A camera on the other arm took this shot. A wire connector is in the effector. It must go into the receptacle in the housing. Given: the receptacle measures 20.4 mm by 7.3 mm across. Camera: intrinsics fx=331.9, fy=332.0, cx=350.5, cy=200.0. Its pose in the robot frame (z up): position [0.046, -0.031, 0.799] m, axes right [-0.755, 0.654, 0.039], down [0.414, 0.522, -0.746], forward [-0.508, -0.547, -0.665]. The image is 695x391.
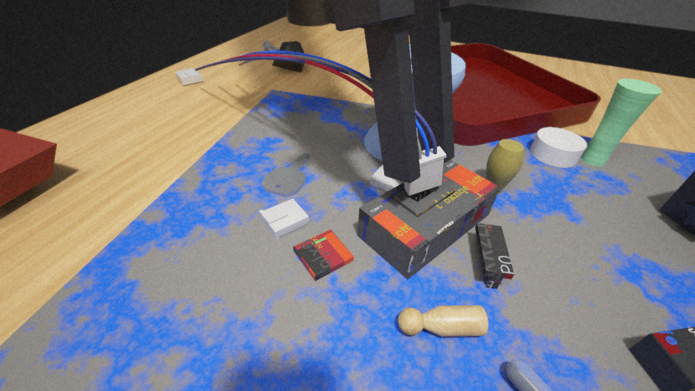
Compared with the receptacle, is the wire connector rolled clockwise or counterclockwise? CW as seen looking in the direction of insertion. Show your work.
Across its bottom, its midline runs from (406,191) to (439,180)
Matched to the receptacle, that would run from (410,196) to (434,176)
So it's rolled about 24° clockwise
Answer: Clockwise
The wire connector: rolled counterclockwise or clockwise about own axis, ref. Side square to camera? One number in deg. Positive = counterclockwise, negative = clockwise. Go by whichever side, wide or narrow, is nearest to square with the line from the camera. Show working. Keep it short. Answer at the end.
Across its bottom, its midline runs from (406,191) to (439,180)
Square to the camera, that would run from (405,186) to (441,186)
So it's rolled about 27° counterclockwise
Answer: +27
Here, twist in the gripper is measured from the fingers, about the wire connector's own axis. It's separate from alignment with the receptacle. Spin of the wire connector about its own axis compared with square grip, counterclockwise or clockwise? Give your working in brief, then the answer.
Across its bottom, its midline runs from (406,191) to (439,180)
Square in the fingers, that would run from (410,196) to (434,176)
So it's rolled about 24° clockwise
Answer: Clockwise
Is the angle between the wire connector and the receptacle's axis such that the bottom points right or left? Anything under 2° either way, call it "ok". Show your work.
Bottom at (422,186)
20 mm back along its center line: (423,160)
If it were straight, that would be at (429,156)
The difference has a component of 5.1 px left
At about 1.96 px/mm, that's 5.1 / 1.96 = 2.6 mm
Its top leans asin(2.6 / 20) = 7° that way, so its bottom points right
Answer: Right
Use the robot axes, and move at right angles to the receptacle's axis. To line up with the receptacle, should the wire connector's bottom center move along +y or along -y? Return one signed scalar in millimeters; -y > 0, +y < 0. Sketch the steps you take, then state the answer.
Move right ≈ 1.2 mm, along [-0.52, 0.85, 0.00]
Move farther from the camera ≈ 2.2 mm, along [-0.85, -0.52, 0.00]
y: 1.2 × 0.85 + 2.2 × -0.52 = -0.1 mm
Answer: +0.1
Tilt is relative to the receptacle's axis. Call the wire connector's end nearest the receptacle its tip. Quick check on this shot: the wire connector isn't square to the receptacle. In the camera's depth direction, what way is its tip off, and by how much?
Away from the camera, 11°
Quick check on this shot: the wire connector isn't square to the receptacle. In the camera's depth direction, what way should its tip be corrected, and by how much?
Toward the camera, 11°
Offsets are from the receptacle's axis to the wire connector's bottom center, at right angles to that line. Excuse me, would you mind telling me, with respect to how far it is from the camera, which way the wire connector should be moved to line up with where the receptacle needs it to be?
Farther from the camera
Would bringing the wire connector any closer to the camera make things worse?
Yes
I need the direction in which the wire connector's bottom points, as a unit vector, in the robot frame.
[-0.24, 0.01, -0.97]
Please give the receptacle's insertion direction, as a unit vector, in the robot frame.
[0.00, 0.00, -1.00]
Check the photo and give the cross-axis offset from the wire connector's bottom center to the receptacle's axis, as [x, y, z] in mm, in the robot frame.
[-2.5, -0.1, 0.0]
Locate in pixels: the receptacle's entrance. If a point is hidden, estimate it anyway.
(423,191)
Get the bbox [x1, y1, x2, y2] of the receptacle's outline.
[407, 181, 439, 202]
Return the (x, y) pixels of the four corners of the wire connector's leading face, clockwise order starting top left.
(404,187), (436,176), (441,184), (408,196)
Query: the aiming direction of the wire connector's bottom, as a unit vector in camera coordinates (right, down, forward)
[0.14, 0.63, 0.76]
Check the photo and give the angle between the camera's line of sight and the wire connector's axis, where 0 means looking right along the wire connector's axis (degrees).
41°
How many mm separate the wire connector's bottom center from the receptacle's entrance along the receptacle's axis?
5.2 mm
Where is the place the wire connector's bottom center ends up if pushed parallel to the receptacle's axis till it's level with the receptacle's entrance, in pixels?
(421,193)
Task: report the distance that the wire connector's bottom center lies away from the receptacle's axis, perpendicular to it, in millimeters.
2.5 mm
